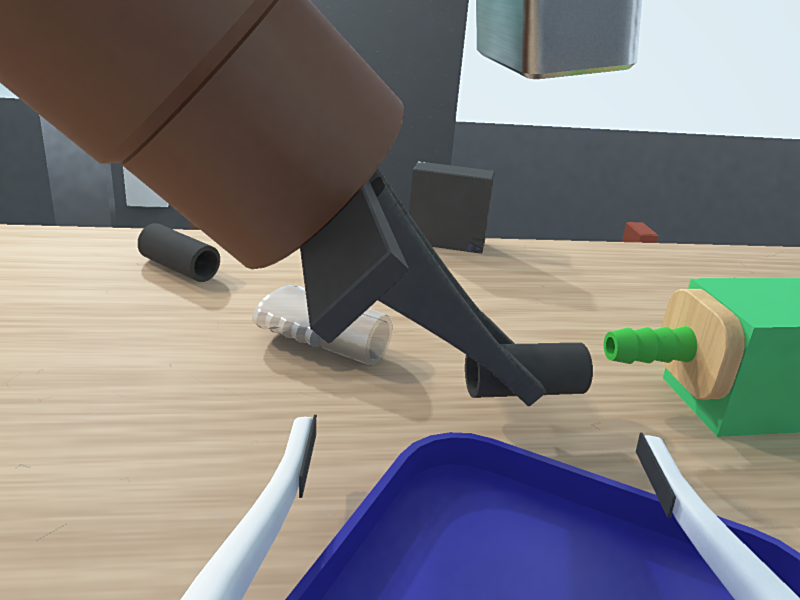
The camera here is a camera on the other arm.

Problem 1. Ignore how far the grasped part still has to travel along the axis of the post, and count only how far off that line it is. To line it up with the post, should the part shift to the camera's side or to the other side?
the other side

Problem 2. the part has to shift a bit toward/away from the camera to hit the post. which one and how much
away, 2 mm

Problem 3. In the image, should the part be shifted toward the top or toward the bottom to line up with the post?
Toward the top

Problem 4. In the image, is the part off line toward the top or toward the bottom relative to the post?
Toward the bottom
